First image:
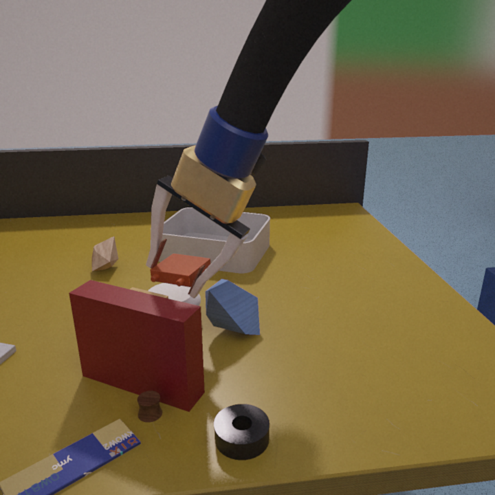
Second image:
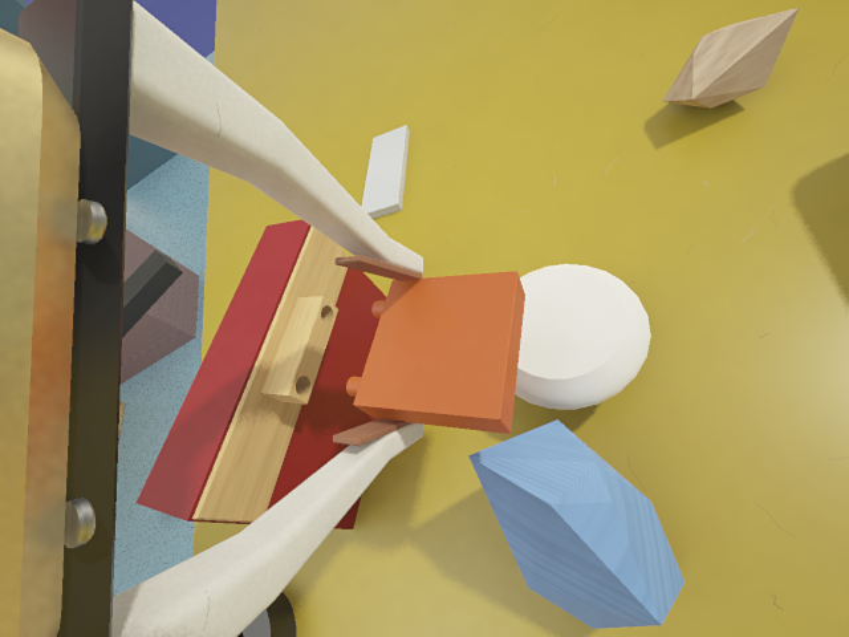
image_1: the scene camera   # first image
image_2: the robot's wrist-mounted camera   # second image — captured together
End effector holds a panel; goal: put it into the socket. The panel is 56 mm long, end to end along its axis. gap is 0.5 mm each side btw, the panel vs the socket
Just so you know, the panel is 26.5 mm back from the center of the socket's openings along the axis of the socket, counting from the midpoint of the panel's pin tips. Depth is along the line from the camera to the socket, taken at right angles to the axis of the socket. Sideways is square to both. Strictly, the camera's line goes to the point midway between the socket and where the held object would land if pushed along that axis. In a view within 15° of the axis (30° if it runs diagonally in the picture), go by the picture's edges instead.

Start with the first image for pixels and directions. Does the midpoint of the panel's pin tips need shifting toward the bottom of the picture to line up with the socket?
Yes
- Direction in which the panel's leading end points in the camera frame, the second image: [-0.90, 0.02, 0.44]
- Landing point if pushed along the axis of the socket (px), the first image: [150, 292]
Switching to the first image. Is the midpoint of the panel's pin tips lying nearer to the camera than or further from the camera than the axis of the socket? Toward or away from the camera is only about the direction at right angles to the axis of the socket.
Nearer
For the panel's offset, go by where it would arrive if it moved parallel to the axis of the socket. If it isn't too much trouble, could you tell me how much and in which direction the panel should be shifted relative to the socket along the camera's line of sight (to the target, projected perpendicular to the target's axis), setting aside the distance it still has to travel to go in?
2.7 mm away from the camera
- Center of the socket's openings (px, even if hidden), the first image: [150, 296]
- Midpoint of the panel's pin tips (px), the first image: [165, 281]
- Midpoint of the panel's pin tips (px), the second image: [364, 345]
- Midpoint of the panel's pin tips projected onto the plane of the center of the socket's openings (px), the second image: [309, 345]
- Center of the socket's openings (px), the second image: [315, 348]
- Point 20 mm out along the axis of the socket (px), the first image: [161, 287]
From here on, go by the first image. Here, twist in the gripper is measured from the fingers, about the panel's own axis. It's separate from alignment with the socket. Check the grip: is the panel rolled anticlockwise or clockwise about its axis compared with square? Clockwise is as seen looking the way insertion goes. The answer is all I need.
Clockwise
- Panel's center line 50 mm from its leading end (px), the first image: [189, 263]
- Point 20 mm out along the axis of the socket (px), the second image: [355, 349]
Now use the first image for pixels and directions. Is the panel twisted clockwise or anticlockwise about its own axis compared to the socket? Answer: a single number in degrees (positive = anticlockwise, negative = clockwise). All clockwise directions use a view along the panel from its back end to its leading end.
-3
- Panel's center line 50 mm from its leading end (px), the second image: [497, 347]
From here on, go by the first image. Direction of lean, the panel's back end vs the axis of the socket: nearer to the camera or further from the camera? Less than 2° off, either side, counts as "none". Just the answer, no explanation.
none
